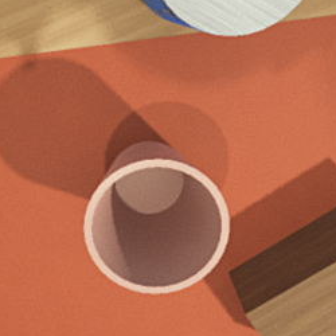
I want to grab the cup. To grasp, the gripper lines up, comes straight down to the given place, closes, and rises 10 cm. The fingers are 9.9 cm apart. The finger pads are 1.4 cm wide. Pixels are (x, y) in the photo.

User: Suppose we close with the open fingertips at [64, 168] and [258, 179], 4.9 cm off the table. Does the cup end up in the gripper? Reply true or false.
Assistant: true
